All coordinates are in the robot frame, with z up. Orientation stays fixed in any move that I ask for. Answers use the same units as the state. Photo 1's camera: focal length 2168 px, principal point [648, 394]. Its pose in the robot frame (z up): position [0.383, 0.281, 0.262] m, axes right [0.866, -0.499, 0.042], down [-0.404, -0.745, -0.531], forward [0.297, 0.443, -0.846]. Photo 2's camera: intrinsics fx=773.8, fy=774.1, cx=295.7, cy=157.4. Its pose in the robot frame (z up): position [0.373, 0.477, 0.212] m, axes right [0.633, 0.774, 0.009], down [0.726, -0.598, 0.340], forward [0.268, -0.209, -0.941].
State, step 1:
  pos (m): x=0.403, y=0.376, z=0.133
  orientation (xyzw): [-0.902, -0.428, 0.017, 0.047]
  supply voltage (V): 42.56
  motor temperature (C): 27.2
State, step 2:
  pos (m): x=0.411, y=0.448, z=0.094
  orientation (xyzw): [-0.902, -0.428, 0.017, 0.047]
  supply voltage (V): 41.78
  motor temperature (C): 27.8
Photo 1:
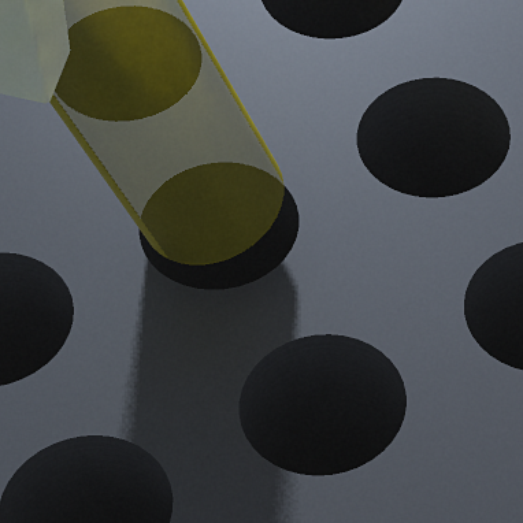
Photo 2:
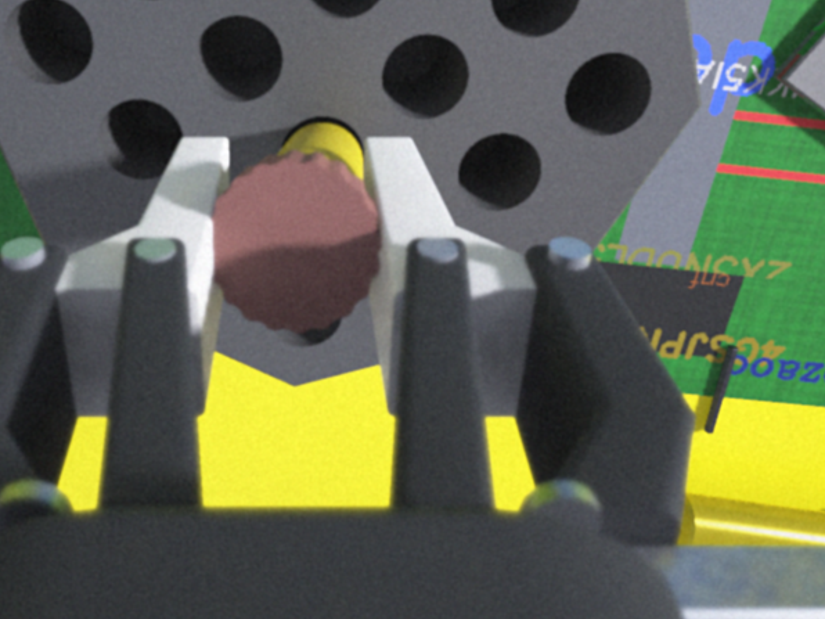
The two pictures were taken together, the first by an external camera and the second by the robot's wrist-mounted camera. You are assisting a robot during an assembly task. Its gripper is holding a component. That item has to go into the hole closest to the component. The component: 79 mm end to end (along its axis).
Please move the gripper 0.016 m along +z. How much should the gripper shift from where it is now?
x=0.000, y=0.000, z=0.016
